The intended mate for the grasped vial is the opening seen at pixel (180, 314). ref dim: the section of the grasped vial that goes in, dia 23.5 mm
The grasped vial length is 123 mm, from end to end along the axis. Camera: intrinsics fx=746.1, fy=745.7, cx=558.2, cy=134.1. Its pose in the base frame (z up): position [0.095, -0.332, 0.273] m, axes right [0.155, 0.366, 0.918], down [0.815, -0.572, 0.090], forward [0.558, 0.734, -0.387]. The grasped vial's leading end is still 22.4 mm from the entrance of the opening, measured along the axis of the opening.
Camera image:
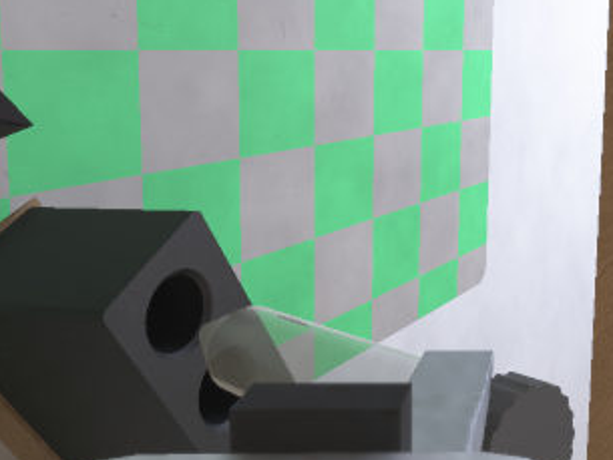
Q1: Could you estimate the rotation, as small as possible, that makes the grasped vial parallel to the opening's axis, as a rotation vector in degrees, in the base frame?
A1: [-19, 10, -2]

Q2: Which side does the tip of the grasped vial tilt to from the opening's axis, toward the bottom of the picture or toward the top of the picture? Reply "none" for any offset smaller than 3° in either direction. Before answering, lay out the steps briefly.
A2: Tip at [208, 332]
50 mm back along its center line: [309, 372]
If it were straight, that would be at [359, 343]
The difference has a component of 30.0 px toward the bottom of the picture
At about 3.93 px/mm, that's 30.0 / 3.93 = 7.6 mm
Its tail end leans asin(7.6 / 50) = 9° that way, so its tip points toward the top of the picture
Final answer: up

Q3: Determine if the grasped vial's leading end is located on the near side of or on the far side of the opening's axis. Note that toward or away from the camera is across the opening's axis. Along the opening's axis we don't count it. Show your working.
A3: Tip at [208, 332], opening at [180, 314]
Gap along the axis ≈ 22.4 mm
Pushed straight in, it lands at [146, 328]
Its miss has a component of 31.2 px to the near side
Scale that way ≈ 2.37 px/mm
Offset = 31.2 / 2.37 = 13.2 mm
Final answer: near side

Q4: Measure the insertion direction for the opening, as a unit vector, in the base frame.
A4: [0.00, -0.17, -0.99]

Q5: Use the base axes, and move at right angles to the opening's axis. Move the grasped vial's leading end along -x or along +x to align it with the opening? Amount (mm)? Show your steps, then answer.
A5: Move toward the bottom of the picture ≈ -5.0 mm, along [0.62, -0.78, 0.13]
Move to the far side ≈ 13.2 mm, along [0.79, 0.61, -0.10]
x: -5.0 × 0.62 + 13.2 × 0.79 = 7.3 mm
Final answer: +x, 7.3 mm

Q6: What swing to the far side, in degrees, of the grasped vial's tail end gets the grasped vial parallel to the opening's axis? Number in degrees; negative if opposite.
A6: 20

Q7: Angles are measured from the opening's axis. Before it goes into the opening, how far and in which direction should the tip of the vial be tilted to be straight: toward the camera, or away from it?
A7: 20° toward the camera

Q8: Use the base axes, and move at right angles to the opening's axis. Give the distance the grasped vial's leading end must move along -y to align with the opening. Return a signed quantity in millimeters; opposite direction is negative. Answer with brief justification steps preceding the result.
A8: Move toward the bottom of the picture ≈ -5.0 mm, along [0.62, -0.78, 0.13]
Move to the far side ≈ 13.2 mm, along [0.79, 0.61, -0.10]
y: -5.0 × -0.78 + 13.2 × 0.61 = 12.0 mm
Final answer: -12.0

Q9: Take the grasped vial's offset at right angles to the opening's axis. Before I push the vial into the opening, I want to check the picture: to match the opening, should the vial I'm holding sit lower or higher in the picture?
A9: higher

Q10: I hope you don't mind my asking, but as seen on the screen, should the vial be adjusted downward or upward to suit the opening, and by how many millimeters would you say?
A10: Upward, 5.0 mm
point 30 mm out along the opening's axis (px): [261, 319]
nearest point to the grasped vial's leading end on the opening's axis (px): [240, 318]
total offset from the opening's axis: 14.1 mm
